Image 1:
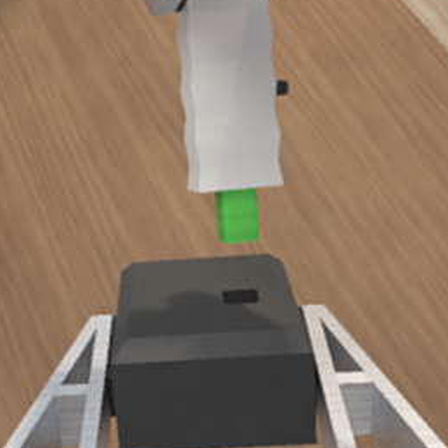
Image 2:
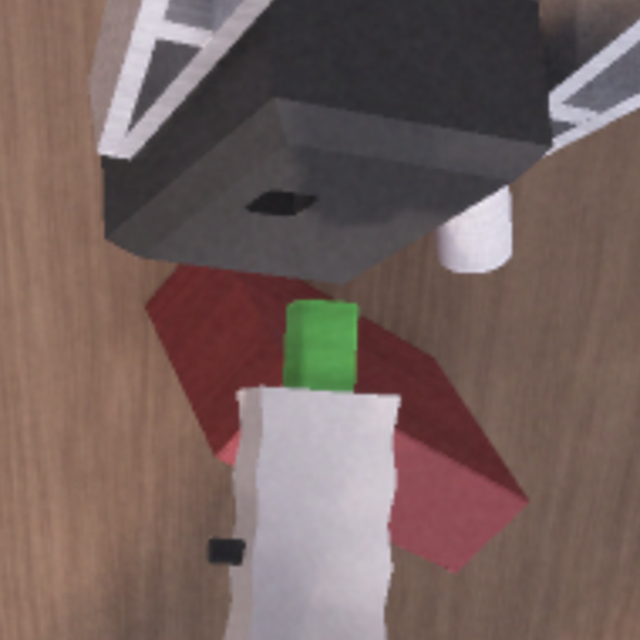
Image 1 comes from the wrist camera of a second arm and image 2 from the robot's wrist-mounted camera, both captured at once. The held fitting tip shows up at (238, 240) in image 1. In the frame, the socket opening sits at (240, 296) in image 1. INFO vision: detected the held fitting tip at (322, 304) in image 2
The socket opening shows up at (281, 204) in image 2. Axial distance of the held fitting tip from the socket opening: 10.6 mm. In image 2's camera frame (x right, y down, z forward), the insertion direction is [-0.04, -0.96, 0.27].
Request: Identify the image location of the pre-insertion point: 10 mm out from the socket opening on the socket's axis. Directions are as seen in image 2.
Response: (288, 316)
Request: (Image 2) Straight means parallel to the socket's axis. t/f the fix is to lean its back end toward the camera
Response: true
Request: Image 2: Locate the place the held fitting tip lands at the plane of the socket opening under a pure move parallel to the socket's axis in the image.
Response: (314, 182)
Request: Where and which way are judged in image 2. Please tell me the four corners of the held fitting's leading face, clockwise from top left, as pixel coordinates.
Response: (284, 304), (303, 298), (361, 303), (340, 309)
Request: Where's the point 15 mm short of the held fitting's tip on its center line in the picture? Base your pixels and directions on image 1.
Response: (230, 130)
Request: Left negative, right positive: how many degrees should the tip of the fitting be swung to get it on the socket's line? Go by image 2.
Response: -7°
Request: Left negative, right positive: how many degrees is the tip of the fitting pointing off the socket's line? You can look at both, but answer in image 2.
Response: 7°
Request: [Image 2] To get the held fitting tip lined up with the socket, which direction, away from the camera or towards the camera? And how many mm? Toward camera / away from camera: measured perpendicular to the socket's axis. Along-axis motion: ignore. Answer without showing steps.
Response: 4 mm away
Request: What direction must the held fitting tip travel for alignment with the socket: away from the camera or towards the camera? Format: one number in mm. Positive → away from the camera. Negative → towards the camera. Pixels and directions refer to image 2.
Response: 4
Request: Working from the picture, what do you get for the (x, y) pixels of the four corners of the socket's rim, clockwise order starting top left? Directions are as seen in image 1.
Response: (221, 290), (256, 287), (260, 302), (224, 304)
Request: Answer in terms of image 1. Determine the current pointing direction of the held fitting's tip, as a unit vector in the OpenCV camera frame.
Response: [0.08, 1.00, 0.04]
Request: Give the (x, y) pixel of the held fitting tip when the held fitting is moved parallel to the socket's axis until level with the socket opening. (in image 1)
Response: (242, 311)
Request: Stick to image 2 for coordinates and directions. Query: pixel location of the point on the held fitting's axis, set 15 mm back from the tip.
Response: (312, 490)
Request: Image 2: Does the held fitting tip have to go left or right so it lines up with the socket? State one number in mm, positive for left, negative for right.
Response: 3
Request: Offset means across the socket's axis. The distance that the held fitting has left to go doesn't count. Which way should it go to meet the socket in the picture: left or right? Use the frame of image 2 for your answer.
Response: Left
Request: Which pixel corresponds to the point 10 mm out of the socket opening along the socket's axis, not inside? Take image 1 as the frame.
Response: (236, 231)
